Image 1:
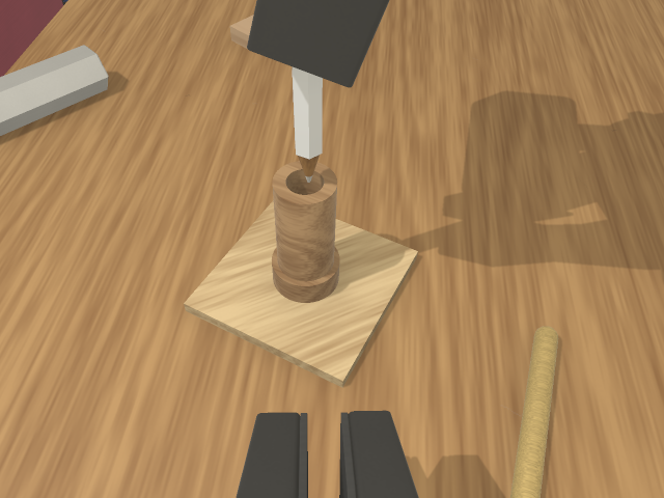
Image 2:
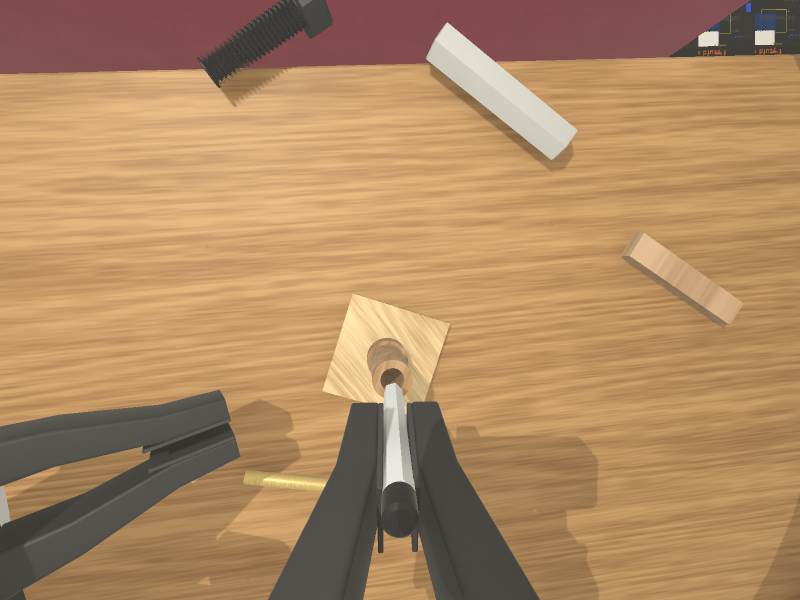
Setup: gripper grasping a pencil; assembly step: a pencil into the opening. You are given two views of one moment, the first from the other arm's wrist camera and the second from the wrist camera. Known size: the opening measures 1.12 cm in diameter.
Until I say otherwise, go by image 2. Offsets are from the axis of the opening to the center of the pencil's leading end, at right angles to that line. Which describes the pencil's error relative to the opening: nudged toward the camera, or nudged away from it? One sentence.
It's nudged away from the camera.
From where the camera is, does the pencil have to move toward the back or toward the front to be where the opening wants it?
front
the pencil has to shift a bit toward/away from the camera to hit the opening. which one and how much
toward, 1.2 mm
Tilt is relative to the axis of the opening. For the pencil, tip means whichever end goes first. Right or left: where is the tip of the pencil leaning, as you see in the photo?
right
